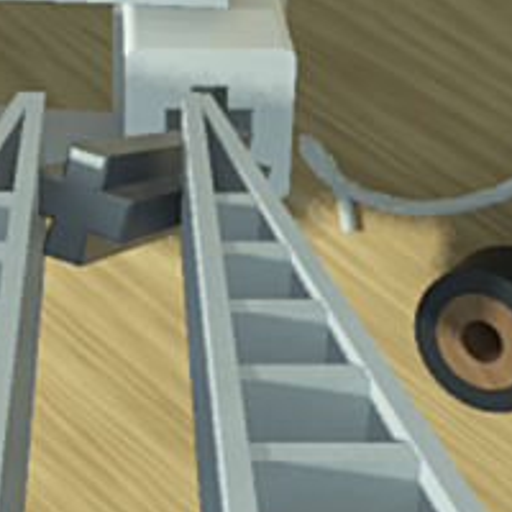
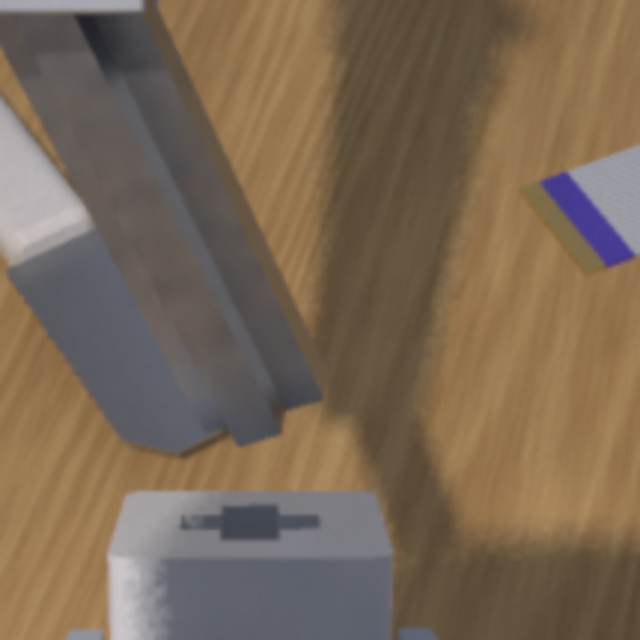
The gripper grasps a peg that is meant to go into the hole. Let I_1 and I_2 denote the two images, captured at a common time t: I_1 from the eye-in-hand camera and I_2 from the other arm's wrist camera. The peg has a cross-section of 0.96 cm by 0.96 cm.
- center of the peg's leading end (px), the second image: [267, 405]
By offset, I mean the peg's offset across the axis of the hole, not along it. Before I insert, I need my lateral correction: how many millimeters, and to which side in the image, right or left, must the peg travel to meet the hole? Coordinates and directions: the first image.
1.6 mm, left
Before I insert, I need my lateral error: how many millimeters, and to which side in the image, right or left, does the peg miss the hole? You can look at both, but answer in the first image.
1.6 mm, right
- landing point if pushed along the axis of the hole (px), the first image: [223, 135]
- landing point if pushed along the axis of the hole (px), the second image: [267, 516]
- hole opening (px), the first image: [208, 125]
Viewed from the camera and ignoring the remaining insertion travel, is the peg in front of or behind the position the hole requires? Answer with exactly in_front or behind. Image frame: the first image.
behind
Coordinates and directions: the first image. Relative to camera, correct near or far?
Near
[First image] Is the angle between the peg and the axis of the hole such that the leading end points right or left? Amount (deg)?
right, 16°
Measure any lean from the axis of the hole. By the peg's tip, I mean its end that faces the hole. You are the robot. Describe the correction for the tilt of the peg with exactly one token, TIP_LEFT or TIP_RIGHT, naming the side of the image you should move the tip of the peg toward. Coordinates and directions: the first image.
TIP_LEFT
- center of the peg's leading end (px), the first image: [228, 169]
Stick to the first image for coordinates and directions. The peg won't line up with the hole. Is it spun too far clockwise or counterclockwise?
It's spun 12° too far clockwise.
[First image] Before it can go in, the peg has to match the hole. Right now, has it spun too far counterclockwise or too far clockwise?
clockwise
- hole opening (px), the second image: [250, 521]
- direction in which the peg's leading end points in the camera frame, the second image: [0.39, 0.75, 0.54]
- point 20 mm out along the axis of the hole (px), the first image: [220, 210]
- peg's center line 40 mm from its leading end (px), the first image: [108, 197]
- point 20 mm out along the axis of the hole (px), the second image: [249, 253]
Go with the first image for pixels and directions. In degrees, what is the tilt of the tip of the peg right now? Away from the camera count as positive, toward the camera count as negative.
+27°
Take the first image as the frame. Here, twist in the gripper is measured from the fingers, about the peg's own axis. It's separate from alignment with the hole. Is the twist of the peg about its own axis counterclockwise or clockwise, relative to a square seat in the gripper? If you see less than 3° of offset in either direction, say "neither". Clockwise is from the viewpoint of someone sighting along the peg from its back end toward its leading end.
clockwise
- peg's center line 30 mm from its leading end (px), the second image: [88, 46]
